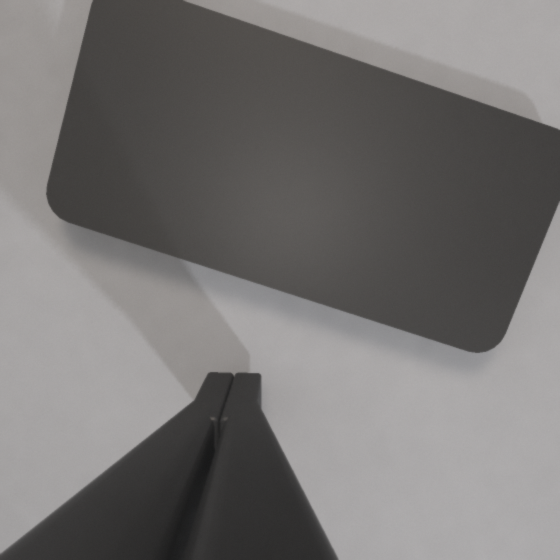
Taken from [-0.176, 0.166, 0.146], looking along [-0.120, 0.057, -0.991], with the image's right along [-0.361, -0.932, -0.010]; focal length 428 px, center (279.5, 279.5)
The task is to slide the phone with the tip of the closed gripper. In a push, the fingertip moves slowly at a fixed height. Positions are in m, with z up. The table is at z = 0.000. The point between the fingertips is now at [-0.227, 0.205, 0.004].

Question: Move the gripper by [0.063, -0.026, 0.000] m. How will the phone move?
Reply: It slides, and turns clockwise by about 20° (seen from above).

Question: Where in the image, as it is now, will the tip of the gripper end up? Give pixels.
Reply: [234, 202]

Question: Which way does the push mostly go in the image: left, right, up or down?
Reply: up

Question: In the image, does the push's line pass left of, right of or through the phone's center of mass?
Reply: Left of it
